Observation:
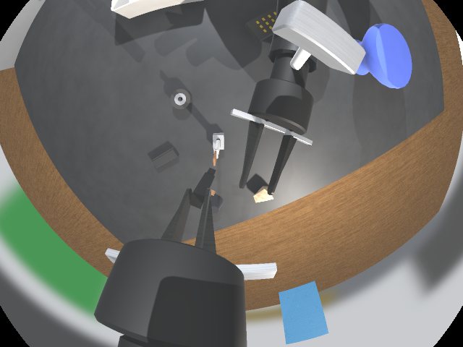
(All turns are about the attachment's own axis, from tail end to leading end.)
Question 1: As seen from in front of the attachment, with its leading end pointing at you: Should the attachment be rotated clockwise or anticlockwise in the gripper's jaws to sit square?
Clockwise
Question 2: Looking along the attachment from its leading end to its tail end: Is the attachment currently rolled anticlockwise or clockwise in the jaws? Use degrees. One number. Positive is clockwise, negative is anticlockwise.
-23
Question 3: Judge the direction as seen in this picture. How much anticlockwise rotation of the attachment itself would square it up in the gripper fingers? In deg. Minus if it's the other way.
23
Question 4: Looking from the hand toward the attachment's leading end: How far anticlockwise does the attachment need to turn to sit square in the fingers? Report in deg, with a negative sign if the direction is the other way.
23
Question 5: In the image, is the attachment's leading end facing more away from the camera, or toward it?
Away
